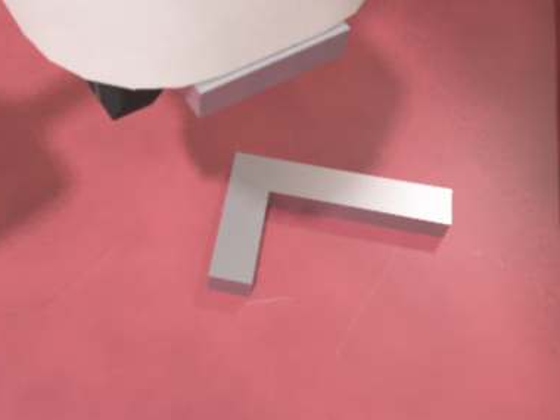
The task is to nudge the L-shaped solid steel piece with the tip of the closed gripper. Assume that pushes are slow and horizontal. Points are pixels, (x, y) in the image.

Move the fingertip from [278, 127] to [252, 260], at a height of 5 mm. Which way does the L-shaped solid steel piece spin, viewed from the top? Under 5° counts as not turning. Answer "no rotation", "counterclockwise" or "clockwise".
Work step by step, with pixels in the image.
In the image, it goes mostly down.
The center of mass is at [307, 208].
The push's line passes left of the center of mass.
Pushing down, left of the center of mass, turns it counterclockwise.
Answer: counterclockwise
